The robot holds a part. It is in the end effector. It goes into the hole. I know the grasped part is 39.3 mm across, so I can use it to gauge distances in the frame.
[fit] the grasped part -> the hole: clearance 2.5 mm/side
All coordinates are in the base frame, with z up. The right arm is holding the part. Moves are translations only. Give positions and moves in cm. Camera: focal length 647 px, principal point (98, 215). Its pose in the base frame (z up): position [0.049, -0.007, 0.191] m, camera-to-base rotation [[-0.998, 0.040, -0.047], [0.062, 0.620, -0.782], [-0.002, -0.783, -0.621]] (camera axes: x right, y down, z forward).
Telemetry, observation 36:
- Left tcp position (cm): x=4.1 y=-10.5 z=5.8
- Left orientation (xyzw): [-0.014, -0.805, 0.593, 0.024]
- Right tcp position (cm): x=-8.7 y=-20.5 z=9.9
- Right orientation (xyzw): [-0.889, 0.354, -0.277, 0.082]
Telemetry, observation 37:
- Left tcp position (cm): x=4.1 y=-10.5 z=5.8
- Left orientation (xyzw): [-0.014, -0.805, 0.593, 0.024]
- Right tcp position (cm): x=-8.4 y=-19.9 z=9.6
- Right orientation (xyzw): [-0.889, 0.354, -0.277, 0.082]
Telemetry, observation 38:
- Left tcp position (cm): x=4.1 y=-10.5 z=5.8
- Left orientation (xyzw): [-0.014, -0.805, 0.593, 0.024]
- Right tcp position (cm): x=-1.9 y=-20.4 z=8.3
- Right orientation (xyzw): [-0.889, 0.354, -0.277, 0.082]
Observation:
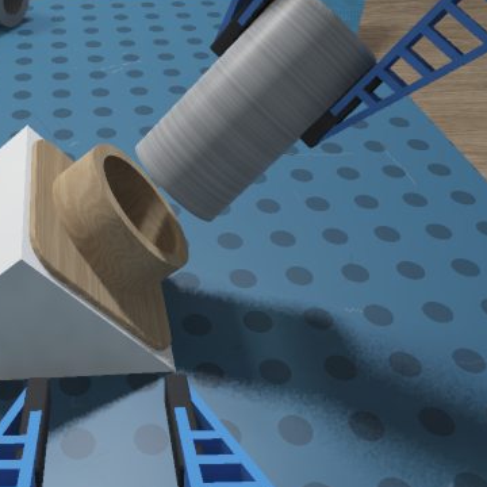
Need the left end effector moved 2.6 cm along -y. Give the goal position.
x=4.1 y=-13.1 z=5.8
